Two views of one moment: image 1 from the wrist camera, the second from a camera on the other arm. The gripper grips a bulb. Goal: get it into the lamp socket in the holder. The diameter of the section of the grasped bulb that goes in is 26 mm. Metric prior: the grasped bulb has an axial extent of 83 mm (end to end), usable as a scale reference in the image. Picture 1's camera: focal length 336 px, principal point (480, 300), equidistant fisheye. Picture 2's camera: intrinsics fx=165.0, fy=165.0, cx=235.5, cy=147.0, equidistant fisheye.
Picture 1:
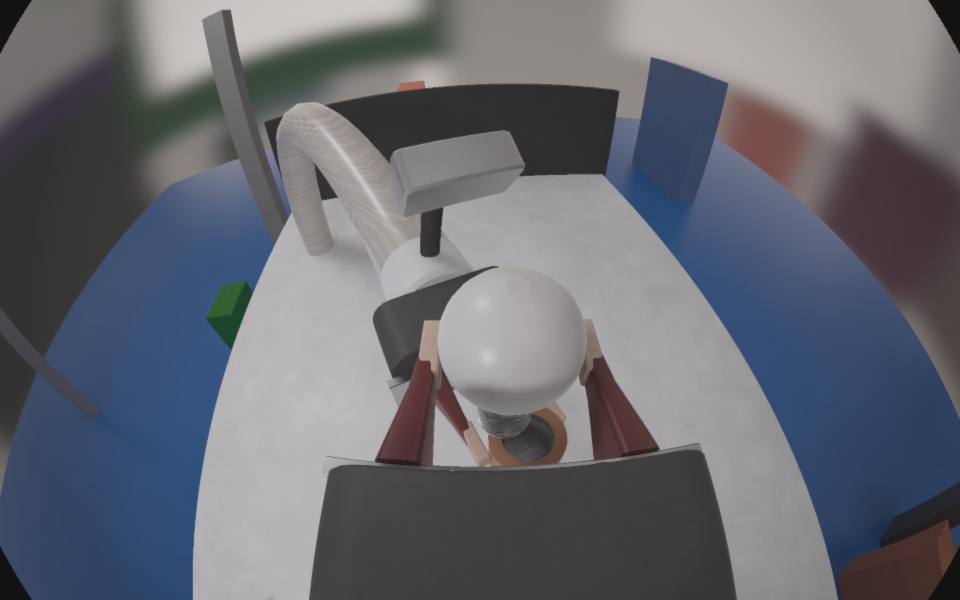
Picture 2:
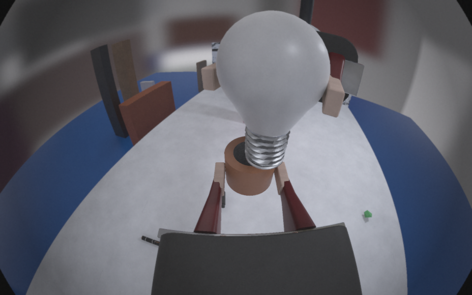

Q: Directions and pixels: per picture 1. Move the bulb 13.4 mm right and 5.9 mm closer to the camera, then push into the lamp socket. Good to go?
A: Yes. It's already straight, so go ahead.
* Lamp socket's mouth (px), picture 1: (528, 437)
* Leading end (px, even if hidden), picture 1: (503, 415)
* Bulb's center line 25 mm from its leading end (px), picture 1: (506, 389)
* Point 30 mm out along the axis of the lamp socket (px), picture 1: (534, 409)
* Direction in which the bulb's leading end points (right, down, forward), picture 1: [0.00, 0.73, 0.69]
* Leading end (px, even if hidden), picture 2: (264, 155)
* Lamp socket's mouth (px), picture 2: (251, 152)
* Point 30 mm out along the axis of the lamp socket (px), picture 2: (253, 117)
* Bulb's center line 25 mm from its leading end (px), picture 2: (268, 123)
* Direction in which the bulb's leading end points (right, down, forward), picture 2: [0.03, 0.75, 0.67]
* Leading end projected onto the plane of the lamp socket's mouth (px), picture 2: (262, 165)
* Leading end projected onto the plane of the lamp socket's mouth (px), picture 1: (503, 423)

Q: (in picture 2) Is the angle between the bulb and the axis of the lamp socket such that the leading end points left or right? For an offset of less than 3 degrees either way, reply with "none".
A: none
